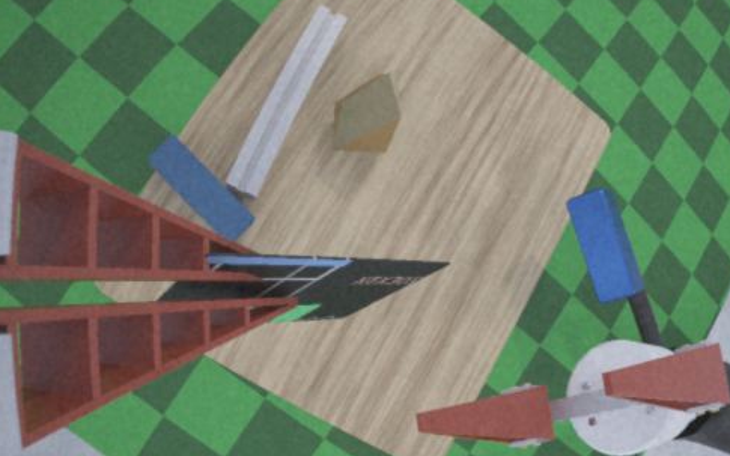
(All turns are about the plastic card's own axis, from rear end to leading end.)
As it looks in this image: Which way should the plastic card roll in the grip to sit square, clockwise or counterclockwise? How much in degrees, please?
clockwise, 20.1 degrees
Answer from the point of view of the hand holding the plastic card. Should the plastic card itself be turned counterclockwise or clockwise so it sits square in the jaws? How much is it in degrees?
clockwise, 20.1 degrees
